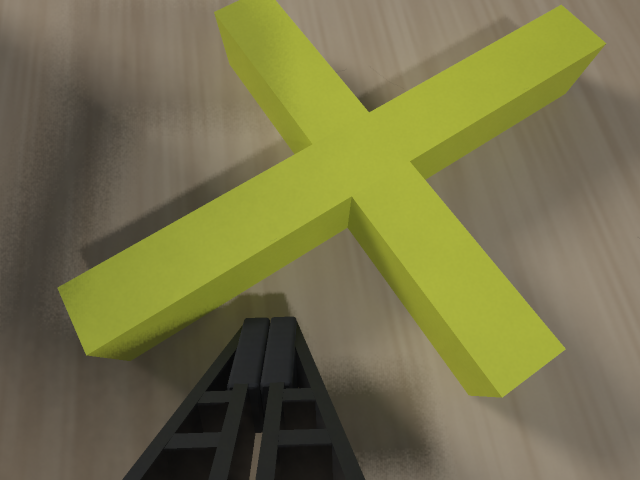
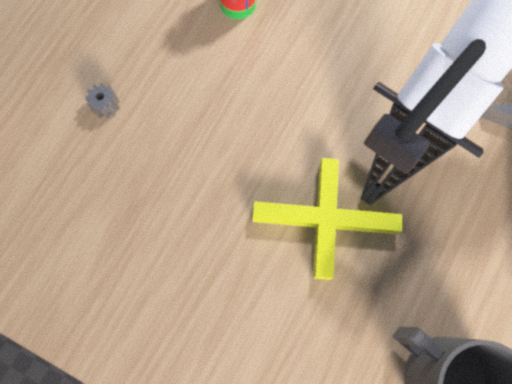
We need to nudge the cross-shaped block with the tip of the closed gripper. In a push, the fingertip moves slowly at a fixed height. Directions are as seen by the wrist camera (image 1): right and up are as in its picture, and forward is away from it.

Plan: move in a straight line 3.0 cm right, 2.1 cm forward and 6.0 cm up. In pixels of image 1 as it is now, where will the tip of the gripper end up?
(386, 115)

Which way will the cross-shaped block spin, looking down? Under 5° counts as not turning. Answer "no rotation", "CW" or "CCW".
no rotation

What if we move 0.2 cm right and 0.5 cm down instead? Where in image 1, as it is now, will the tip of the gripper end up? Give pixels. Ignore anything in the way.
(282, 359)

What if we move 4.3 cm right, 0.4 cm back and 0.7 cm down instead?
(459, 375)
